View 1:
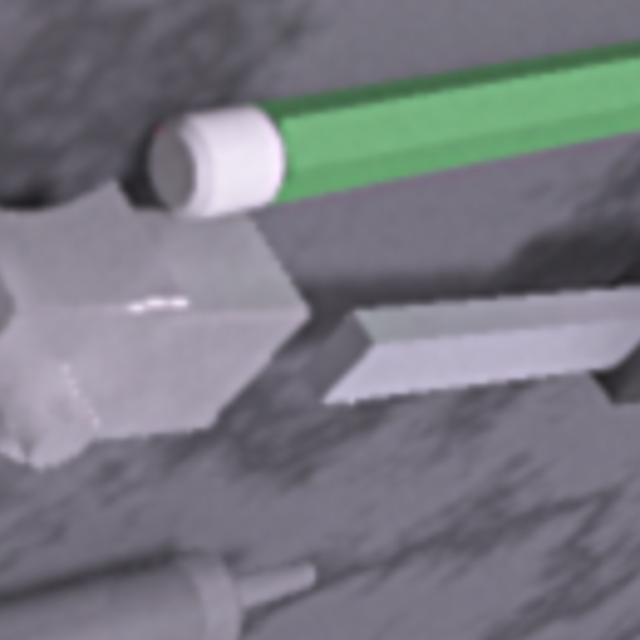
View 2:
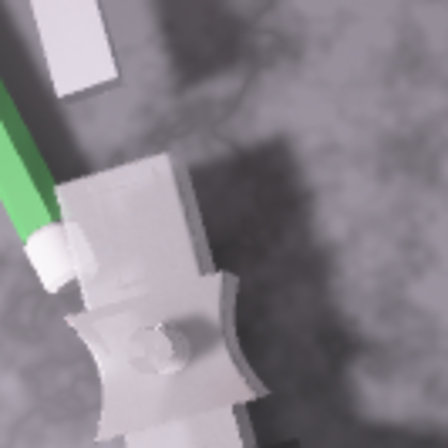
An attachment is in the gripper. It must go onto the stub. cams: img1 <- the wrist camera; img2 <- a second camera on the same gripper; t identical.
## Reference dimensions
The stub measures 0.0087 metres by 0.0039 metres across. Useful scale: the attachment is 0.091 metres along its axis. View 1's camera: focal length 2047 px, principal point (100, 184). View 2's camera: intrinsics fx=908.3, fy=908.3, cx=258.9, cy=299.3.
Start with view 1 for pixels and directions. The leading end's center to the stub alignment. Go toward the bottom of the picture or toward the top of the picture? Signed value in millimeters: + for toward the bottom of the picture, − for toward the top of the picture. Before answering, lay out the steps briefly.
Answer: Leading end at (223, 319), stub at (336, 357)
Gap along the axis ≈ 11.3 mm
Pushed straight on, it lands at (309, 312)
Its miss has a component of 47.3 px toward the top of the picture
Scale that way ≈ 11.03 px/mm
Offset = 47.3 / 11.03 = 4.3 mm
Answer: 4.3
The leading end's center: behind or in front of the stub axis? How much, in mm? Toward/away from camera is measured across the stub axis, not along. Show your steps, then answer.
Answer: View 1: leading end at (223, 319), stub at (336, 357)
View 2: leading end at (123, 176), stub at (91, 91)
Let g be the gap along the axis, d the offset away from view 1's camera, and s the offset downward in view 1
s ≈ -4.3 mm
In view 1 it looks 9.4 mm out along the axis: 0.66 g + 0.76 d + 0.01 s = 9.4
In view 2 it looks 12.4 mm out along the axis: 0.93 g + 0.13 d - 0.33 s = 12.4
Solving: g = 11.5 mm, d = 2.5 mm
Answer: behind, 2.5 mm
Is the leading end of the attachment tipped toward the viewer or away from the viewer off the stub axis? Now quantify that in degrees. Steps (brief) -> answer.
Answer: Leading end at (223, 319)
20 mm back along its center line: (54, 329)
If it were straight, that would be at (53, 333)
The difference has a component of 1.9 px toward the viewer
At about 8.14 px/mm, that's 1.9 / 8.14 = 0.2 mm
Its back end leans asin(0.2 / 20) = 1° that way, so its leading end points away from the viewer
Answer: away, 1 degree
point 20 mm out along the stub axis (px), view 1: (180, 373)
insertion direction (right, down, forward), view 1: [0.73, -0.01, 0.68]
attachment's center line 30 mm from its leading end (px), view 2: (177, 382)
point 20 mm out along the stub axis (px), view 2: (130, 229)
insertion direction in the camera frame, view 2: [-0.28, -0.95, 0.10]
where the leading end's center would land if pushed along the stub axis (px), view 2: (101, 102)
